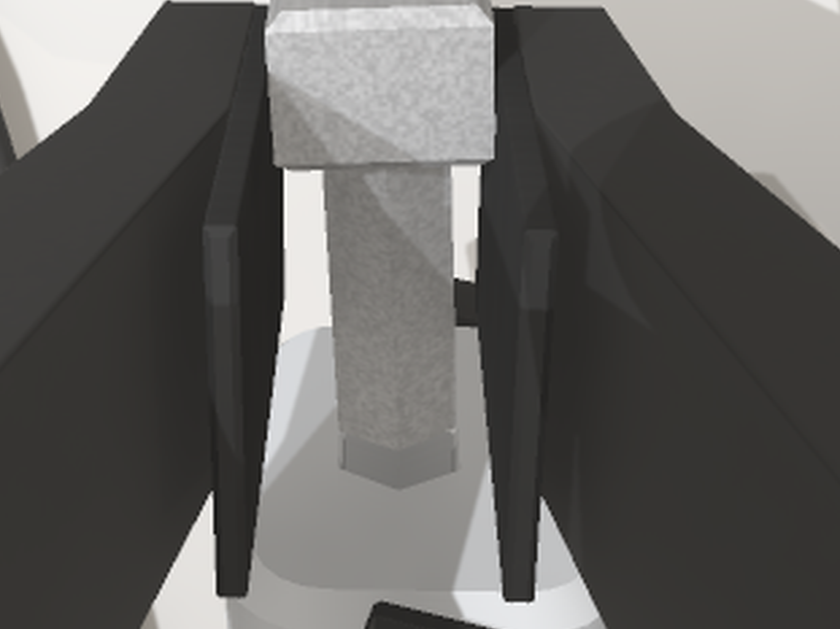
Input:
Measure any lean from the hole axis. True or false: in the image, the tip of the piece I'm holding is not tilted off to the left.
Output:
True

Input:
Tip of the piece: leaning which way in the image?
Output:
Right

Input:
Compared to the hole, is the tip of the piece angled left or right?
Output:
Right.

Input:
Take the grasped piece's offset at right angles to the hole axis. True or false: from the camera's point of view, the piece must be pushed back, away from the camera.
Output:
True

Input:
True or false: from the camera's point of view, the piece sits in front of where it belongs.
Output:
True

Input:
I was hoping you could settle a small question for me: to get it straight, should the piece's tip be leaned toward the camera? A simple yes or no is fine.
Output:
Yes

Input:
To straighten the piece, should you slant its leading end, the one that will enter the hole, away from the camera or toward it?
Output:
toward
